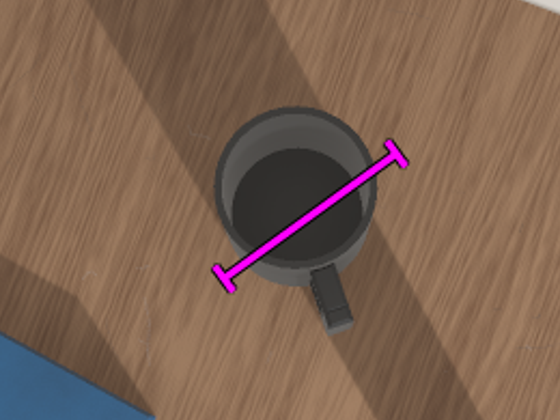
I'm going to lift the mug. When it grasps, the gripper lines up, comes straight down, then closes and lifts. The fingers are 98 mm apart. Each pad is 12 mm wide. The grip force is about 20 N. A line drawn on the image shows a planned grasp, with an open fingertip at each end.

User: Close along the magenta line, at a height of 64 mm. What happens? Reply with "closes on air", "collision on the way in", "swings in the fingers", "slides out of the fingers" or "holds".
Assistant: holds
